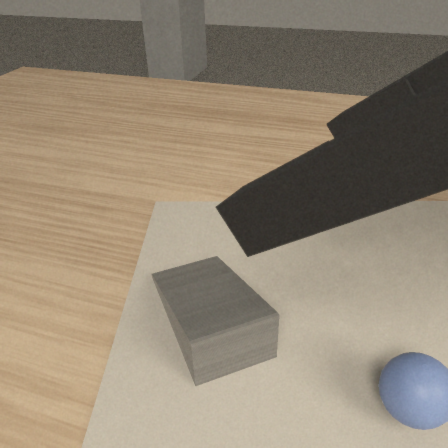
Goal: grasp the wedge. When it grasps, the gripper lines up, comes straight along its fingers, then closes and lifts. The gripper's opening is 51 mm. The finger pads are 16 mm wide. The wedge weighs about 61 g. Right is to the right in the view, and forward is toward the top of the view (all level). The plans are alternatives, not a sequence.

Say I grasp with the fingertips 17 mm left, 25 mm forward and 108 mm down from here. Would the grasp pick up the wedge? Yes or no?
No

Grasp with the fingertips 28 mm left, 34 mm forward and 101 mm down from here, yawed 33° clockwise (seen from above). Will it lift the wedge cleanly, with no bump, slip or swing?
Yes.

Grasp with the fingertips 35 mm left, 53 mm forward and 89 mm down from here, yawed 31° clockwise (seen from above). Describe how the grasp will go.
The fingers miss it, and close on air.
